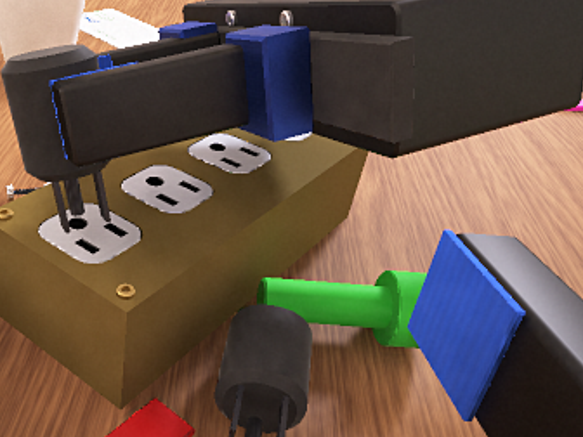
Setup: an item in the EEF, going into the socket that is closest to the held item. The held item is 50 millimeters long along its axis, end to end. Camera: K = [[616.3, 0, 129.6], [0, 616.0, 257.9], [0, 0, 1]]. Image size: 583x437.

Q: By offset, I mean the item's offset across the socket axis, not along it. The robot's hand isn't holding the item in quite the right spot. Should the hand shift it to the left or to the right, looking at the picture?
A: It should shift it to the right.
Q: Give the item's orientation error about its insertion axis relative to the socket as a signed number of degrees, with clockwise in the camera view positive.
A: 29°
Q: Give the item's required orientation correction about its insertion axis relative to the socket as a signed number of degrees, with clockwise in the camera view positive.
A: -29°
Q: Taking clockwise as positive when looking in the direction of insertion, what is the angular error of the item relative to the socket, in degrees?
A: 29°
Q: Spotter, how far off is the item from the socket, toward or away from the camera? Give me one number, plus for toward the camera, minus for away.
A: +2.4 mm
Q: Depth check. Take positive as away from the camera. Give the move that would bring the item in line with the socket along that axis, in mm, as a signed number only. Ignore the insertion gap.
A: +2.4
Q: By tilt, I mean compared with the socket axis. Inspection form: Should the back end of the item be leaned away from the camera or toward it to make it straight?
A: The back end should be leaned 14° toward the camera.
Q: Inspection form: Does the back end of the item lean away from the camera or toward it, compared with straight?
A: The back end leans 14° away from the camera.
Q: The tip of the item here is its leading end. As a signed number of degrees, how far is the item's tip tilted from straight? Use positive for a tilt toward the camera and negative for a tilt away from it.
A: +14°
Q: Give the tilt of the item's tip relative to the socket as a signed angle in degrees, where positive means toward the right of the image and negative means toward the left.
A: +12°
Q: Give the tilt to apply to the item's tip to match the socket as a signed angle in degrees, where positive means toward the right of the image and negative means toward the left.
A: -12°
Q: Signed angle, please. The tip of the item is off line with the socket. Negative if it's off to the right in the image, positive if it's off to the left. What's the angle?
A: -12°
